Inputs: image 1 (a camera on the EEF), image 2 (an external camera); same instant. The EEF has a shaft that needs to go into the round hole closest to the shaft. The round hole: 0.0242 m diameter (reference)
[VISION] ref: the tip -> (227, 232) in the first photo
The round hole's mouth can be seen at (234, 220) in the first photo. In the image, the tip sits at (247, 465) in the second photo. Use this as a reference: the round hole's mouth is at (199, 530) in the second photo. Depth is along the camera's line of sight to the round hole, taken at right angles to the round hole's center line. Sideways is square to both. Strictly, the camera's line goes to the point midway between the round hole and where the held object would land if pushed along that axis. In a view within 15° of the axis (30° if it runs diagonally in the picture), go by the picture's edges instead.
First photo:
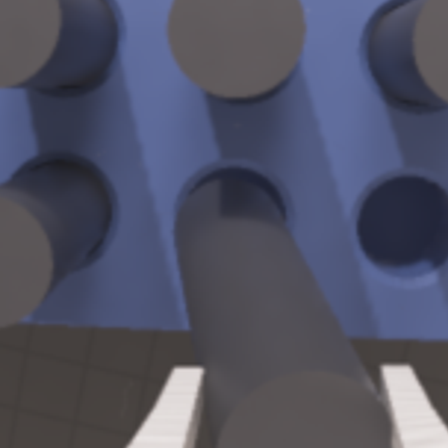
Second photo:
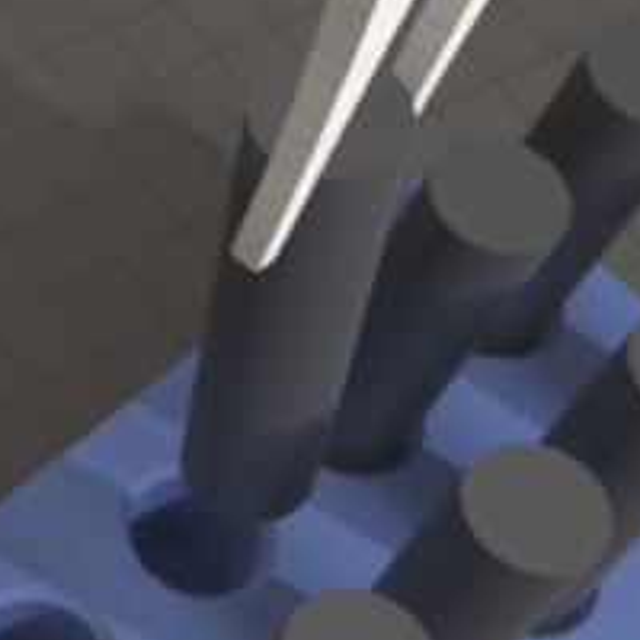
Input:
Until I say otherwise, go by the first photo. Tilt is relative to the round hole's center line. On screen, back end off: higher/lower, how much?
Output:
Lower, 8°
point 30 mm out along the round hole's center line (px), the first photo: (230, 238)
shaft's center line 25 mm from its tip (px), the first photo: (240, 269)
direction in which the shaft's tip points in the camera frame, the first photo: [-0.19, -0.30, 0.94]
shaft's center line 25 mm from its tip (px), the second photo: (265, 390)
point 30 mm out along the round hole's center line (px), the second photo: (252, 451)
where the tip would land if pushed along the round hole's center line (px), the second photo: (204, 530)
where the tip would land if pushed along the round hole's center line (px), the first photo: (230, 217)

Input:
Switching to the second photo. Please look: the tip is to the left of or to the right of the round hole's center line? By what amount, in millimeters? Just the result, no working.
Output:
0.7 mm right
